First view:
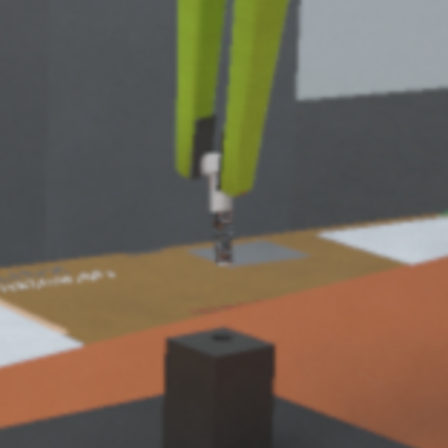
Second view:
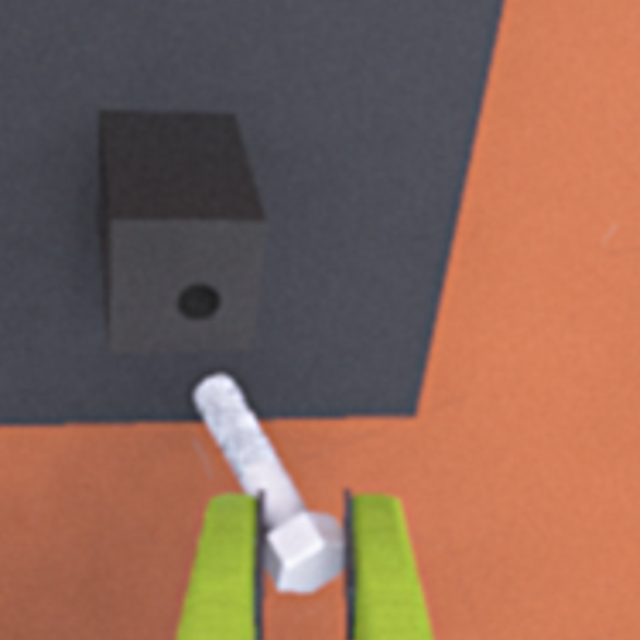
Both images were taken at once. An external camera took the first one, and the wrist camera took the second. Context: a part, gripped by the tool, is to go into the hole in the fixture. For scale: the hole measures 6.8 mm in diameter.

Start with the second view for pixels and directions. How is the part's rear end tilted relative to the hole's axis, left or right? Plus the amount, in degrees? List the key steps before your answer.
Leading end at (213, 391)
30 mm back along its center line: (306, 553)
If it were straight, that would be at (242, 542)
The difference has a component of 61.2 px right
At about 8.01 px/mm, that's 61.2 / 8.01 = 7.6 mm
Its rear end leans asin(7.6 / 30) = 15° that way, so its leading end points left
Answer: 15° right
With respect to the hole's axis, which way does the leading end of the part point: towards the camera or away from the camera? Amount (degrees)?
12° towards
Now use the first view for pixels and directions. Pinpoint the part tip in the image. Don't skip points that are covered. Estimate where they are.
(224, 265)
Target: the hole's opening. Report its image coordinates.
(222, 338)
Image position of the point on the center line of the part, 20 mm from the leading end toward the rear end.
(220, 198)
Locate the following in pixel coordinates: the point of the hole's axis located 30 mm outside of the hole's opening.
(225, 240)
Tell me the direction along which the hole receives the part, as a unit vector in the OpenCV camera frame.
[-0.01, 0.98, 0.19]
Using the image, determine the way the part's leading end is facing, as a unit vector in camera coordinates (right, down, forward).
[0.04, 0.99, -0.13]
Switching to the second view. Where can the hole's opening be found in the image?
(198, 302)
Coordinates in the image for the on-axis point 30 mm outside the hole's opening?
(223, 426)
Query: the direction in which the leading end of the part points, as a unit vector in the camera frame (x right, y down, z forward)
[-0.43, -0.70, 0.56]
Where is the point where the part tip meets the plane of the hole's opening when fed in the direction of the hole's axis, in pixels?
(196, 300)
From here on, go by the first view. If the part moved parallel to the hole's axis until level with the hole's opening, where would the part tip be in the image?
(222, 338)
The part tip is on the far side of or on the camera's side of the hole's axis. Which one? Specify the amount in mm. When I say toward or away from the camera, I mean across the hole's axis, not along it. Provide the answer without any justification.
0.6 mm to the camera's side
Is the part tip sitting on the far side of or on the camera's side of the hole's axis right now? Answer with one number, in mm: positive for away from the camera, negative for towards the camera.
-0.6
